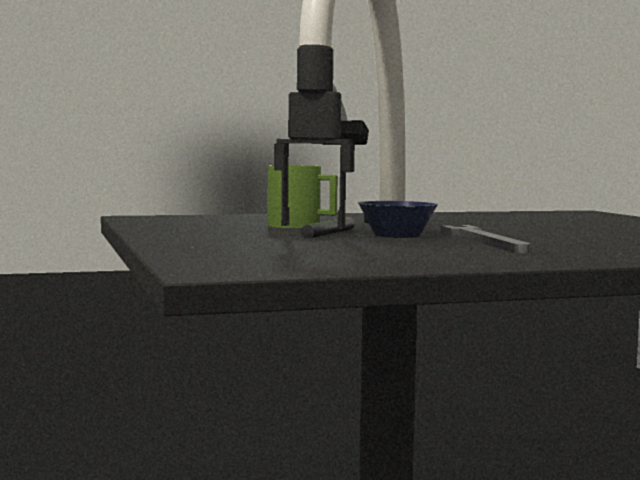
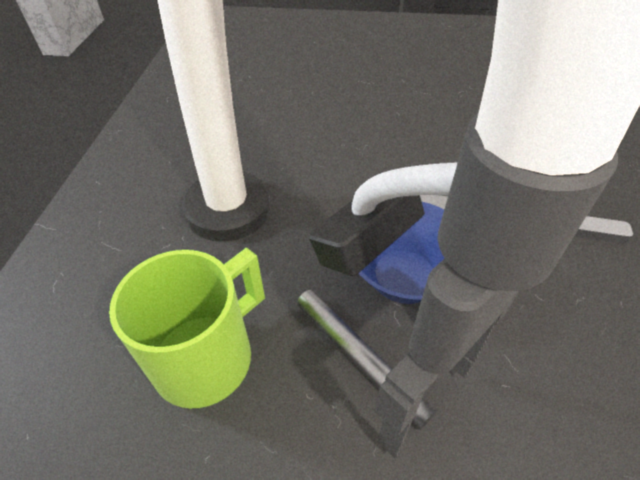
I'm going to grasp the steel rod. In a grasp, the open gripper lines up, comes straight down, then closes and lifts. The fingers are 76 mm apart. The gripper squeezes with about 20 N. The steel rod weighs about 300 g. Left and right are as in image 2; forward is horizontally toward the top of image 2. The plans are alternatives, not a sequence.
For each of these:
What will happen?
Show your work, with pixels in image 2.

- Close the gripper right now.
Open fingertips: (391, 444) and (455, 371)
Their height above the table: 15 mm
Way in: clear.
The fingers overlap it by 4 mm from their tips.
They meet a corner or a slope.
That's too steep for friction to hold.
Answer: It slips out of the fingers as they lift.

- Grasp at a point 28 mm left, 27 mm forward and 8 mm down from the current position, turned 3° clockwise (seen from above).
Open fingertips: (346, 407) and (414, 345)
Their height above the table: 8 mm
Way in: clear.
The fingers overlap it by 11 mm from their tips.
Width at the pads: 18 mm
Once gripped, the pads press on it head-on.
Weight: about 300 g
Center of mass: (360, 353), 24 mm horizontally from the middle of where it's gripped
The pads can hold that.
Answer: It's held firmly, and lifts cleanly.
